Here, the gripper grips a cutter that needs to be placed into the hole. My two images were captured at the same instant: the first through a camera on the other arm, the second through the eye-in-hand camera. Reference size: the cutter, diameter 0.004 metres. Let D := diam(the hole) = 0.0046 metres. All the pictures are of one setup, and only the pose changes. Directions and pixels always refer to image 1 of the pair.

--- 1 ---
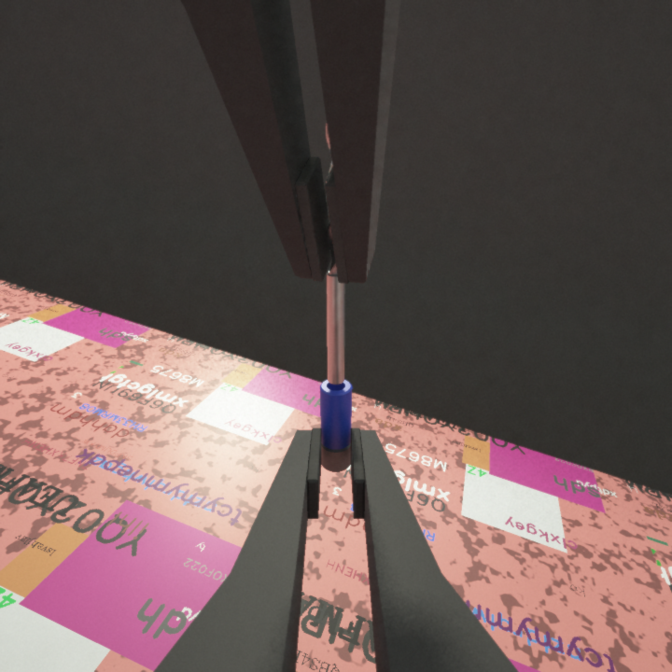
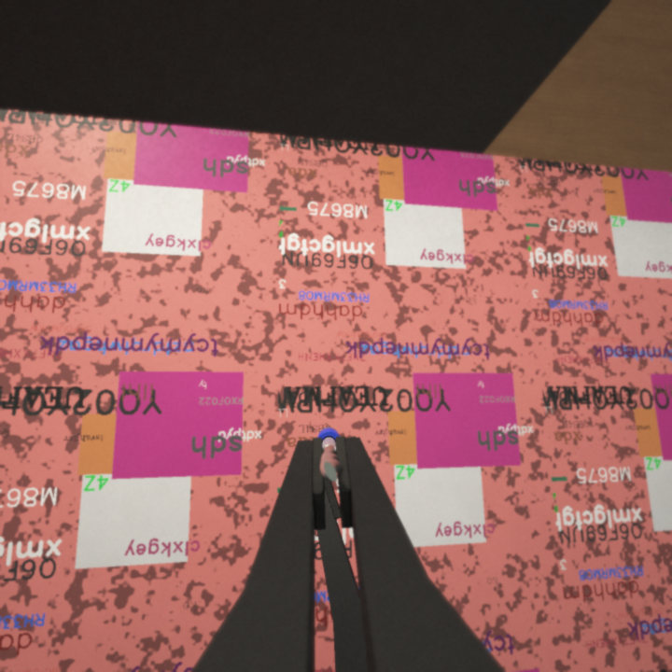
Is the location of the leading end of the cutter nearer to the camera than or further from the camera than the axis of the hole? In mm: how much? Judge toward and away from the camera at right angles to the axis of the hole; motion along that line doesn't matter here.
0.0 mm
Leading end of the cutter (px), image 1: [335, 381]
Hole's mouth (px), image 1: [335, 385]
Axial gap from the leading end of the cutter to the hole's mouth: 1.2 mm

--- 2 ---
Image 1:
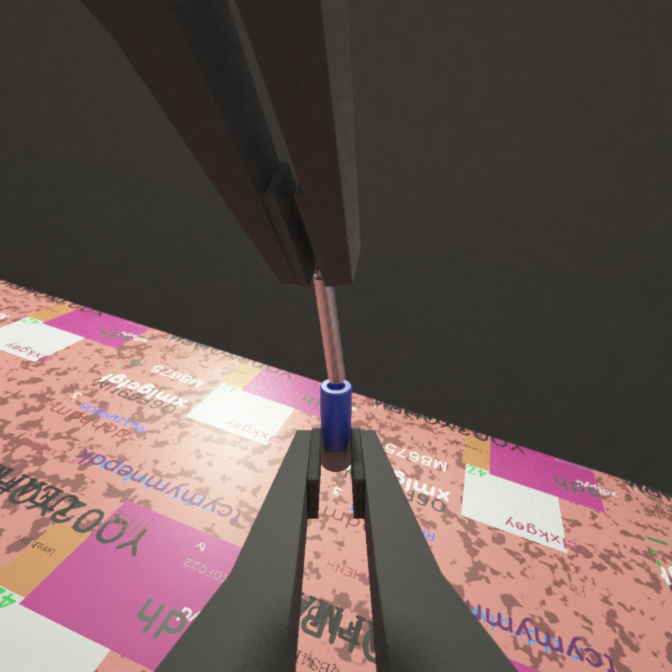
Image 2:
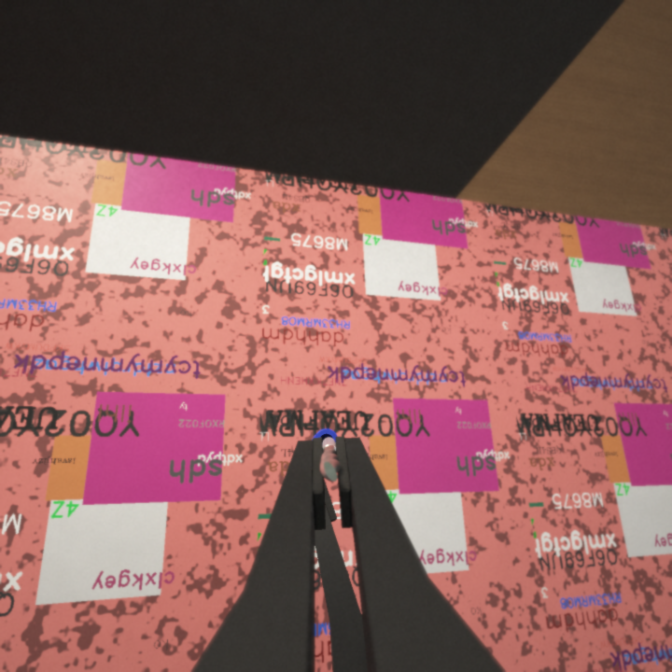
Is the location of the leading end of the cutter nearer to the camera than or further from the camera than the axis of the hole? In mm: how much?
Nearer, 1.0 mm
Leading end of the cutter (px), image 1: [337, 380]
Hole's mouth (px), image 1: [335, 385]
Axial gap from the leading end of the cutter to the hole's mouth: 2.1 mm

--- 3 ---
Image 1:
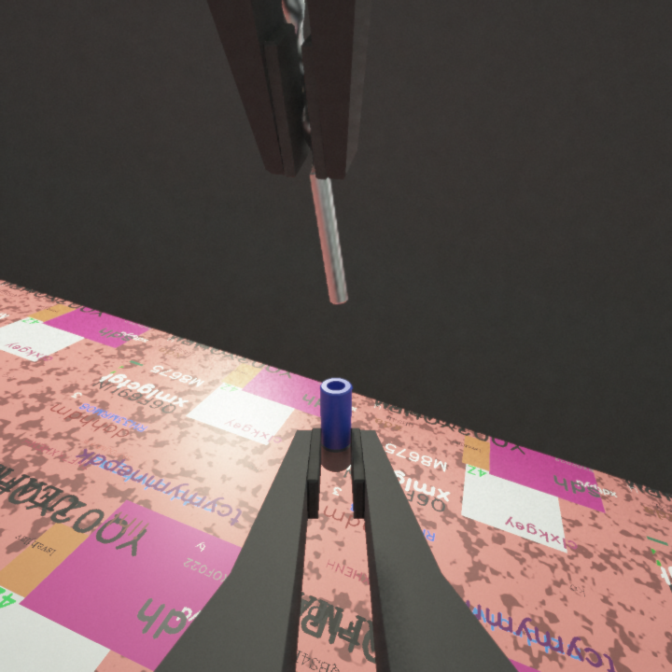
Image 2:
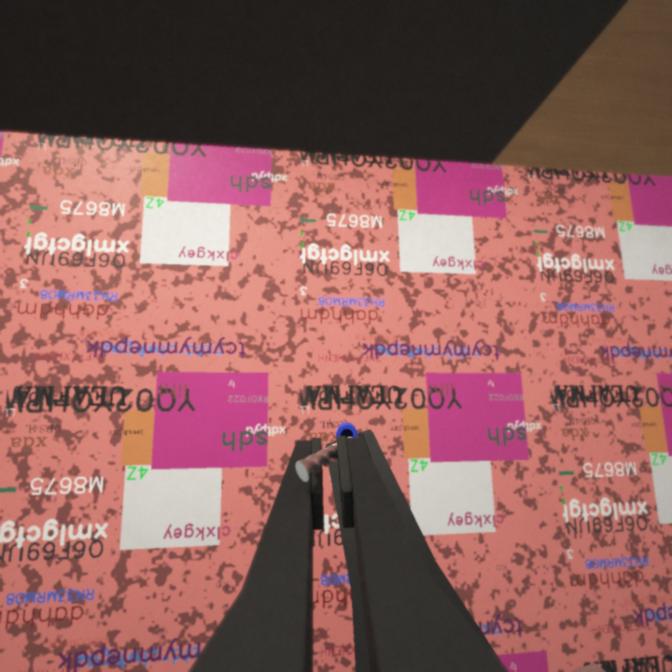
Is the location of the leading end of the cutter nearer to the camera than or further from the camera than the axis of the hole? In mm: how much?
Nearer, 1.2 mm
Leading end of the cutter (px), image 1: [339, 301]
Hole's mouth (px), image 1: [335, 385]
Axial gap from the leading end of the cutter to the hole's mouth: 22.0 mm
